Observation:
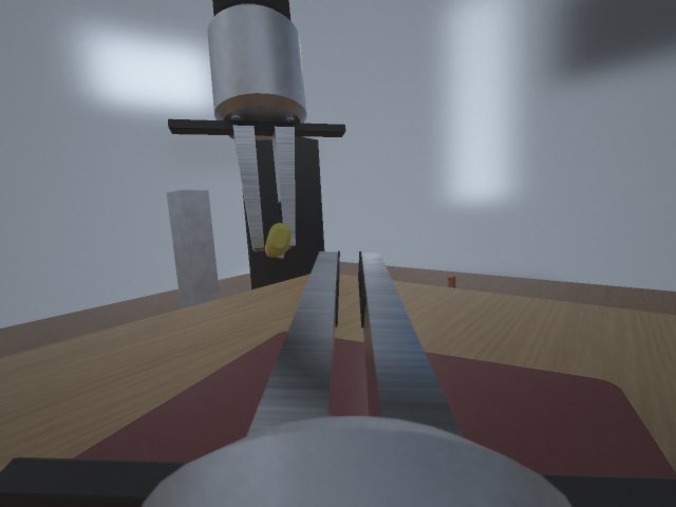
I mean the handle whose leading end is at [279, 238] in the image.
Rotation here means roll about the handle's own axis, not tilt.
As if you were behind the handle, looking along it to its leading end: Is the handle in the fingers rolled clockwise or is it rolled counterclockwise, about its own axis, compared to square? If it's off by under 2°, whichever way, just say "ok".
Counterclockwise

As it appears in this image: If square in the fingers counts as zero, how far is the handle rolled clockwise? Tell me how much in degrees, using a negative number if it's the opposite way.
19

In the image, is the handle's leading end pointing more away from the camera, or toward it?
Toward

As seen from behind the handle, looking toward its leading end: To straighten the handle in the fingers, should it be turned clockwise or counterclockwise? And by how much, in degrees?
Clockwise, 19°
